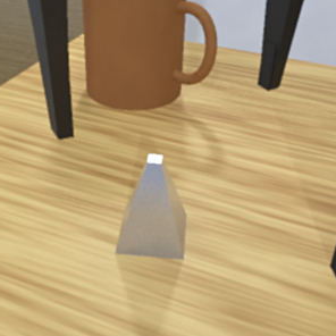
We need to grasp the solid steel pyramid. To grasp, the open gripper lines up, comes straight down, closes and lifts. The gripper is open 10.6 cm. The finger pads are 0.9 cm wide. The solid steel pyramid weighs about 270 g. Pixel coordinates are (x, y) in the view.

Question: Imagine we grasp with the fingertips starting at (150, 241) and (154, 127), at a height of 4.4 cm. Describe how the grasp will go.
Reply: It's held firmly, and lifts cleanly.
